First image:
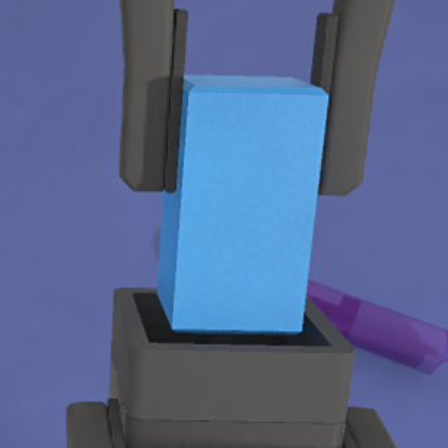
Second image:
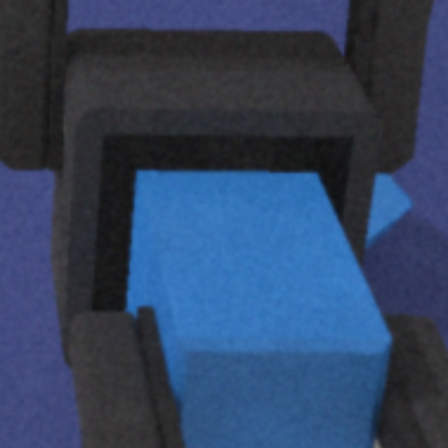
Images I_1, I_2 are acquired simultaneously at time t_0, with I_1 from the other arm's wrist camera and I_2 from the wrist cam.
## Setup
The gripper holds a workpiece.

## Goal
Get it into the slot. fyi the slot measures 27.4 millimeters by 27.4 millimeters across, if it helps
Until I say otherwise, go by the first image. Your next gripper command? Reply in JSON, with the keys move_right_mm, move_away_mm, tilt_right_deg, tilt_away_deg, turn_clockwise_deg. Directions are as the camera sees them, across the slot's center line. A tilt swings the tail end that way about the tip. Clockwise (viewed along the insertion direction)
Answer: {"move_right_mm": 0.0, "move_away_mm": 0.0, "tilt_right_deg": 0, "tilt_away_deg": 0, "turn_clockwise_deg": 0}
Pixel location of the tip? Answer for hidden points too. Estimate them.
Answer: [224, 316]
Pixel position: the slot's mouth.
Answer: [224, 317]
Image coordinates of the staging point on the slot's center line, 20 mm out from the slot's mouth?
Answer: [235, 193]
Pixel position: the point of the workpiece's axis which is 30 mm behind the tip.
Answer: [241, 126]
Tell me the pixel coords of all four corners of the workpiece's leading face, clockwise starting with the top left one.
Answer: [162, 299], [268, 301], [293, 335], [176, 332]
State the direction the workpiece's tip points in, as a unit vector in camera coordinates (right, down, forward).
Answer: [-0.02, 0.94, 0.34]
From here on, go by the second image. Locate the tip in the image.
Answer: [217, 247]
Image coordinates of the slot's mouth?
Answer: [217, 247]
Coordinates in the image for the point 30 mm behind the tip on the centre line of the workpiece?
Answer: [262, 394]
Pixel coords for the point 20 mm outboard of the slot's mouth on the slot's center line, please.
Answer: [245, 339]
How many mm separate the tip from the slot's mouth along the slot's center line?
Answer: 0 mm
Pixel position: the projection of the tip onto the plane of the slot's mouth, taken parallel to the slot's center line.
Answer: [217, 247]
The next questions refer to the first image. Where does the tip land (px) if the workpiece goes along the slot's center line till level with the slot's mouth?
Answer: [224, 317]
